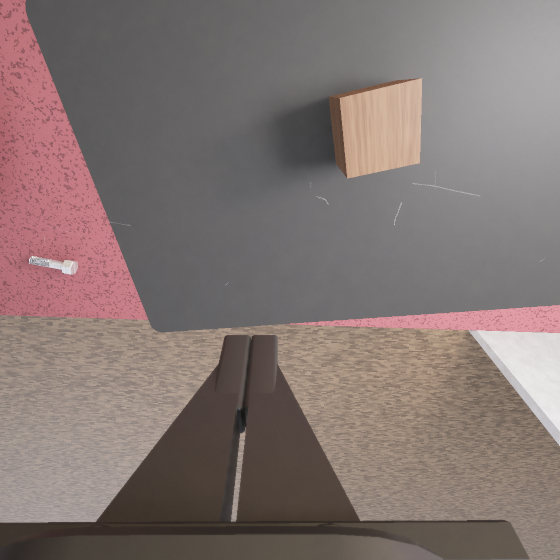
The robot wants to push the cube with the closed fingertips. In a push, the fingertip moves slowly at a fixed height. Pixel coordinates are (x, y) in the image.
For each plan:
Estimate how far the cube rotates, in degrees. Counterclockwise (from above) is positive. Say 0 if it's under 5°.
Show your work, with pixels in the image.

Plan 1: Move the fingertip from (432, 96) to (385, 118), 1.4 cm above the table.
Center of mass: (371, 128)
The line of the push goes through the center of mass.
That leaves almost no lever to turn it.
Answer: 0
